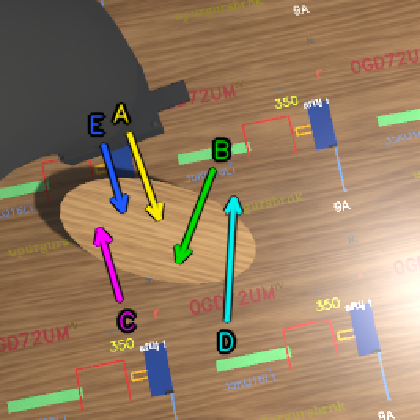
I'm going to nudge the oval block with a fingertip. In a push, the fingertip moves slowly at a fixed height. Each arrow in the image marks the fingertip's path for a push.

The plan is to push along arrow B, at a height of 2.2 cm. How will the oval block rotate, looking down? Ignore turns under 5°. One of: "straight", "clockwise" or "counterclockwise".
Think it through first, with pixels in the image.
The push goes from (212, 170) to (178, 261).
In the image, it goes mostly down.
The center of mass is at (160, 229).
The push's line passes right of the center of mass.
Pushing down, right of the center of mass, turns it clockwise.
Answer: clockwise
